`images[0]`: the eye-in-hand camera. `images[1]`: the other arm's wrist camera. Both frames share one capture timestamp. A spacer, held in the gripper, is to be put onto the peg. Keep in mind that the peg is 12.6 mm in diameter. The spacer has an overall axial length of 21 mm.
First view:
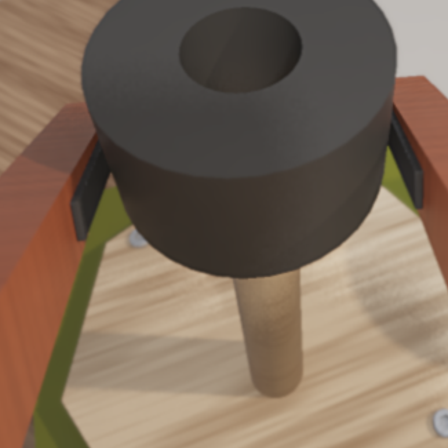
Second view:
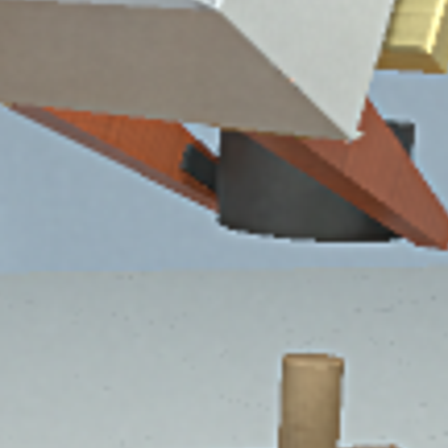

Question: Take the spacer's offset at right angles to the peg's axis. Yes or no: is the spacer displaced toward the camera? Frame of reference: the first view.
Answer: Yes
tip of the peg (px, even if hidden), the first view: (262, 235)
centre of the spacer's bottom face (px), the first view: (252, 156)
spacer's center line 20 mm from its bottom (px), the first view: (241, 54)
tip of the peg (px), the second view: (313, 359)
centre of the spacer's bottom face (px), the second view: (312, 228)
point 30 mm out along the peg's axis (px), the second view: (321, 210)
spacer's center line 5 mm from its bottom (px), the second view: (313, 202)
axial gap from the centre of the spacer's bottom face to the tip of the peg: 26.6 mm
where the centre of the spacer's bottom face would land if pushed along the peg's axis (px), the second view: (305, 361)
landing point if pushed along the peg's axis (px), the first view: (263, 251)
